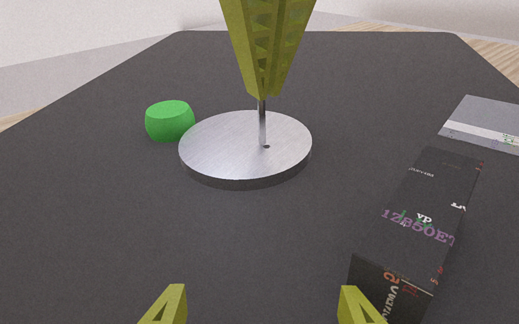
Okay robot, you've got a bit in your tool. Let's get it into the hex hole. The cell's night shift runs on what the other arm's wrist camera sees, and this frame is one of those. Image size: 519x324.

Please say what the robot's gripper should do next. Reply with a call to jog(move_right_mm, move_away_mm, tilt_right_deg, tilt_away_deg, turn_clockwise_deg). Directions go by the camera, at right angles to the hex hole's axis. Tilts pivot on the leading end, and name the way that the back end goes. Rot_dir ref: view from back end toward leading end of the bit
jog(2.8, -2.2, -1, -3, -1)

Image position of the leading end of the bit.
(262, 143)

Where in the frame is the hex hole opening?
(266, 146)

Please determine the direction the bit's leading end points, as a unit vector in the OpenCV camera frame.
[0.03, 0.85, 0.53]

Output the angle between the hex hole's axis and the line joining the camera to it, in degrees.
58

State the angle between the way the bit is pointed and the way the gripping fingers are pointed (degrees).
8

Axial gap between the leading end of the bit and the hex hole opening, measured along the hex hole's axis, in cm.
0.10 cm

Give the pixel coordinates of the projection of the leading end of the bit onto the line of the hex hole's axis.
(266, 145)

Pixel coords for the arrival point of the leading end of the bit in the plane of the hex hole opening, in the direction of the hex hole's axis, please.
(262, 144)
